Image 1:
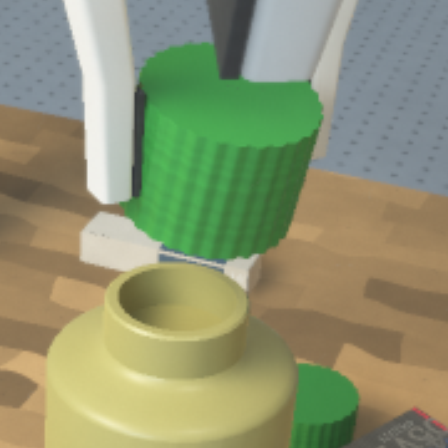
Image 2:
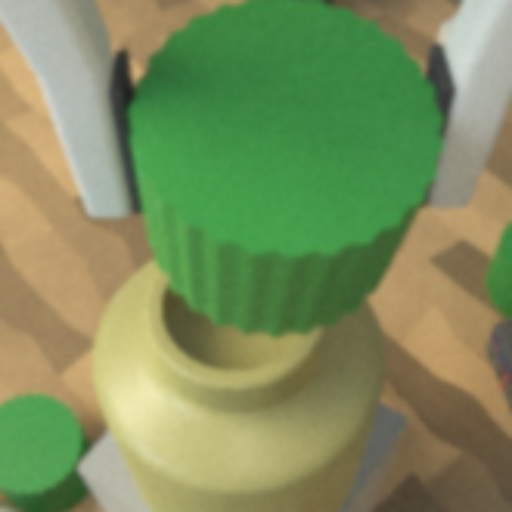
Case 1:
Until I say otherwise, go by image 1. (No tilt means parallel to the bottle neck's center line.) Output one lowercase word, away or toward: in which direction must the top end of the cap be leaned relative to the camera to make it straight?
away
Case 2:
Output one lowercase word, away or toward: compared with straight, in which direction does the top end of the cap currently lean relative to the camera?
toward
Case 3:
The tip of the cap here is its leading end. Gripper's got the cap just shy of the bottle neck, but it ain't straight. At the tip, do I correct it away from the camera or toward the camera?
Toward
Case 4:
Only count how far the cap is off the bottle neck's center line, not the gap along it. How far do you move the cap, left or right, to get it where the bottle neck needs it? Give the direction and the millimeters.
4.5 mm left
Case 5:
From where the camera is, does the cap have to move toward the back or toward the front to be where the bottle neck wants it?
front
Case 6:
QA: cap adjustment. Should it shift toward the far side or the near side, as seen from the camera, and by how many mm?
Near side, 5.3 mm
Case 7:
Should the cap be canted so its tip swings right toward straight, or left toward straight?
Right
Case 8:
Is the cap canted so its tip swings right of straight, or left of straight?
Left
